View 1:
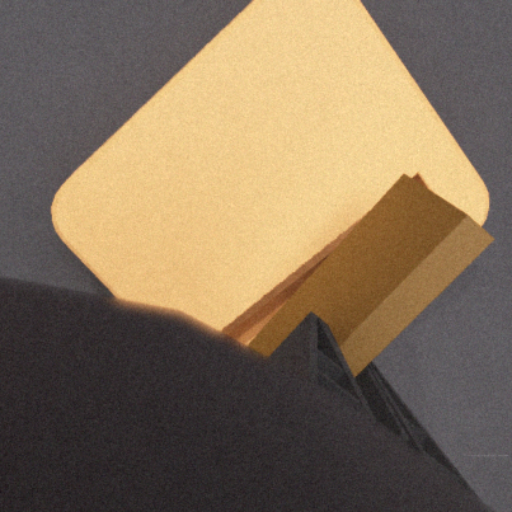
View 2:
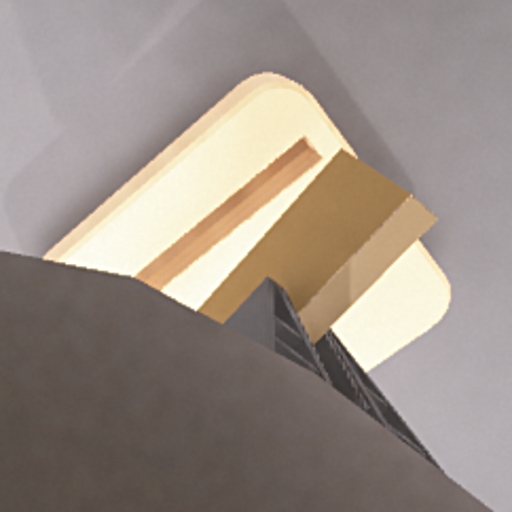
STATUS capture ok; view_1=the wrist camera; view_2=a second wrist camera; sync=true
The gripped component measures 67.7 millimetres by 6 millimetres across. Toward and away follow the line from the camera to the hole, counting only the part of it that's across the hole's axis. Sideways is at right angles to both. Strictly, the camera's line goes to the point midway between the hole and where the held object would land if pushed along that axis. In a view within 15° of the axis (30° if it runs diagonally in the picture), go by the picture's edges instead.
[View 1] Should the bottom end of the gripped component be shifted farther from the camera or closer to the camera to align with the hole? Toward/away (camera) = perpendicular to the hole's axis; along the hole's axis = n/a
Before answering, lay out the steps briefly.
View 1: leading end at (299, 307), hole at (309, 277)
View 2: leading end at (235, 285), hole at (197, 242)
Let g be the gap along the axis, d the offset away from view 1's camera, and s the offset to the right in view 1
s ≈ -5.2 mm
In view 1 it looks 4.6 mm out along the axis: 0.33 g + 0.94 d + 0.04 s = 4.6
In view 2 it looks 10.6 mm out along the axis: 0.31 g - 0.92 d + 0.24 s = 10.6
Solving: g = 26.2 mm, d = -4.1 mm
So: farther
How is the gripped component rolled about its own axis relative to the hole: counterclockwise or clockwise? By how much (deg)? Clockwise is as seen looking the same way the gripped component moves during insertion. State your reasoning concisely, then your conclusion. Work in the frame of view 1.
Across its leading end, its midline runs from (200, 413) to (414, 182)
Matched to the hole, that would run from (181, 397) to (433, 203)
So it's rolled about 10° counterclockwise
So: counterclockwise, 10 degrees
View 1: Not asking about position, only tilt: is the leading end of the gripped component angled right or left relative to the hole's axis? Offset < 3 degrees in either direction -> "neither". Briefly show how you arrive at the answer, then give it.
Leading end at (299, 307)
10 mm back along its center line: (304, 323)
If it were straight, that would be at (306, 323)
The difference has a component of 1.3 px left
At about 4.99 px/mm, that's 1.3 / 4.99 = 0.3 mm
Its rear end leans asin(0.3 / 10) = 2° that way, so its leading end points right
So: neither
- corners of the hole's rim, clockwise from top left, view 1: (196, 350), (418, 173), (434, 196), (213, 369)
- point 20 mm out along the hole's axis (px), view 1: (323, 303)
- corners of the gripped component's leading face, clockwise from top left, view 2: (340, 147), (362, 166), (146, 403), (125, 389)
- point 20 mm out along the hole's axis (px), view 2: (203, 270)
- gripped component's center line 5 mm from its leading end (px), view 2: (239, 293)
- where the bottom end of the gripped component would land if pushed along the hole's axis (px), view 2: (223, 247)
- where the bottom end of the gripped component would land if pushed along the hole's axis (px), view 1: (283, 272)
